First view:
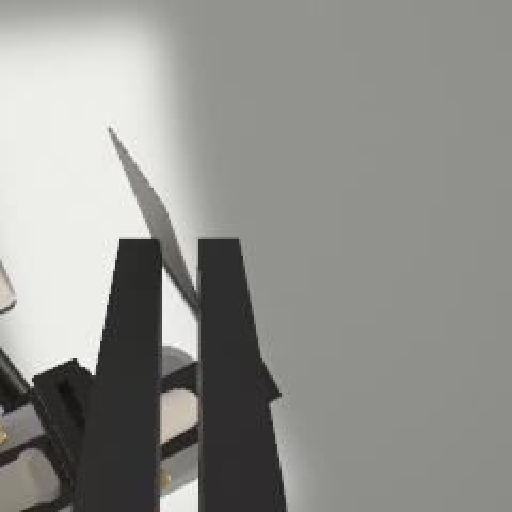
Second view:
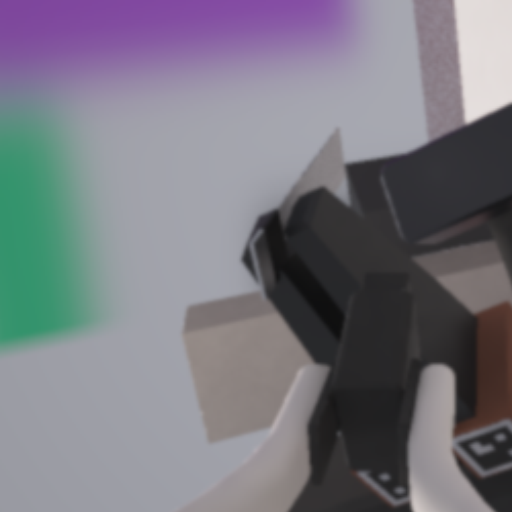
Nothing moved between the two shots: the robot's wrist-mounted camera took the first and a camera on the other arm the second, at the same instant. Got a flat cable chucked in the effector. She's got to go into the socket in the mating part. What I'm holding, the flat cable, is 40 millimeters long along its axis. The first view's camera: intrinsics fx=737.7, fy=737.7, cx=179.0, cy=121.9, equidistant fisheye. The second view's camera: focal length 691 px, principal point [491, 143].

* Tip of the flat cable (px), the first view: [190, 308]
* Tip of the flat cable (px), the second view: [258, 272]
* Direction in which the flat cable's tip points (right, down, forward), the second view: [-0.19, 0.53, -0.83]
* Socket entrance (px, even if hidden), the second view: [391, 312]
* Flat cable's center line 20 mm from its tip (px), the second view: [304, 205]
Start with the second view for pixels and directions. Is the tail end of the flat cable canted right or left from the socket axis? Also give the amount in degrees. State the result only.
12 deg right
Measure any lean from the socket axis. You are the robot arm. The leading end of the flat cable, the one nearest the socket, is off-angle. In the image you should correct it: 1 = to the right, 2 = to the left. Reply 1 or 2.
1
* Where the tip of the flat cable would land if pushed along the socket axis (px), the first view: [190, 313]
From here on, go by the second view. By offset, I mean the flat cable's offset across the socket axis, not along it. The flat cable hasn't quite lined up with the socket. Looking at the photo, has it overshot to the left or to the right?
It has overshot to the left.
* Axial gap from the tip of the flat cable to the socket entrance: 1.6 mm
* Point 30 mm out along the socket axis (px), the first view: [47, 316]
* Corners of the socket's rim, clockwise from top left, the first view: [55, 384], [66, 379], [110, 459], [97, 465]
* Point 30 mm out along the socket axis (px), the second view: [407, 205]
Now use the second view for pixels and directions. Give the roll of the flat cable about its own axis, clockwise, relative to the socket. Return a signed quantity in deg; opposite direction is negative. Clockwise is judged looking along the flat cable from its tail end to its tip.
0
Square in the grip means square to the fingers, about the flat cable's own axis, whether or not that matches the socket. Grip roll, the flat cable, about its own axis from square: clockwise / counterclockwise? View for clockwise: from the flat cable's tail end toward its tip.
Counterclockwise
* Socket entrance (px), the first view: [81, 421]
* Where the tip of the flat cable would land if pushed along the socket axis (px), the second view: [255, 279]
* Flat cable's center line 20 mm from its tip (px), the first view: [167, 249]
